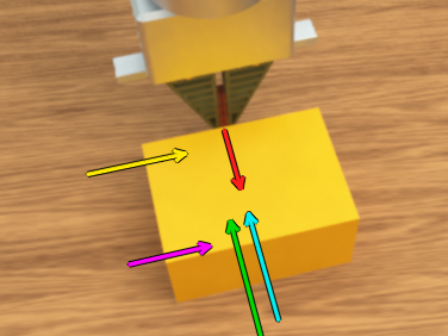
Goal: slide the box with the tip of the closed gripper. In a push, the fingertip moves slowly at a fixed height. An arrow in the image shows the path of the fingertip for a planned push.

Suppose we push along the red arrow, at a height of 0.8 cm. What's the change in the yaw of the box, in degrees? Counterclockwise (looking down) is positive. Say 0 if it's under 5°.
0
